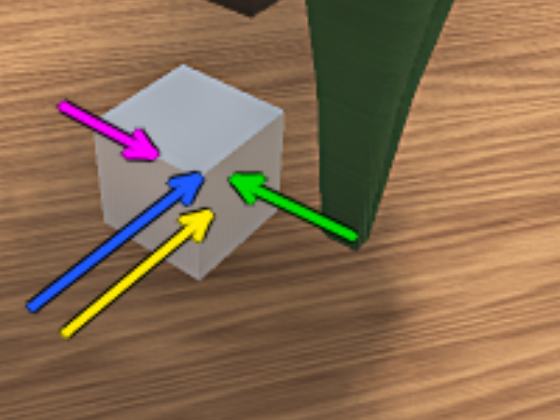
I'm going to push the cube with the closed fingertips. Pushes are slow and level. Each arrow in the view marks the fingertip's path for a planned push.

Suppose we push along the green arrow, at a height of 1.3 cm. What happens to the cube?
It slides, and turns counterclockwise by about 5° (seen from above).
